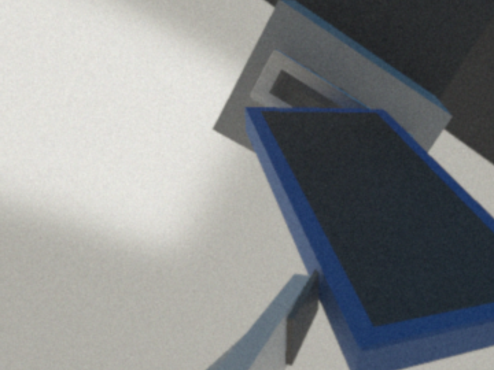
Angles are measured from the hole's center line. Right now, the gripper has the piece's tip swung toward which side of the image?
Left

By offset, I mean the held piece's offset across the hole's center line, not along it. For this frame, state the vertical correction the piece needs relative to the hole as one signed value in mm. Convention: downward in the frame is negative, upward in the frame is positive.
-4 mm

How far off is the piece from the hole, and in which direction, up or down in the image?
4 mm up

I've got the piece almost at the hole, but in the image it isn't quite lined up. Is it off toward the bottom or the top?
top

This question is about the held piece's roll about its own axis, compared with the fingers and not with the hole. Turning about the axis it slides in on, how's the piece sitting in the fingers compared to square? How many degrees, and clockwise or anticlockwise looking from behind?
3 degrees clockwise

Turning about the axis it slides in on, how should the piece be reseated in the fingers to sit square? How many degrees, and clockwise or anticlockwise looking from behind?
3 degrees anticlockwise

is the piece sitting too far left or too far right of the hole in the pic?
too far left

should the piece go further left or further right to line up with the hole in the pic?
further right

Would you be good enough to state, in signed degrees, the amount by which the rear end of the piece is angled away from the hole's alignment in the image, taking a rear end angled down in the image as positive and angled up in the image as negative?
+11°

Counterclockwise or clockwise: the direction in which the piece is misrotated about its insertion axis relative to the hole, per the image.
counterclockwise
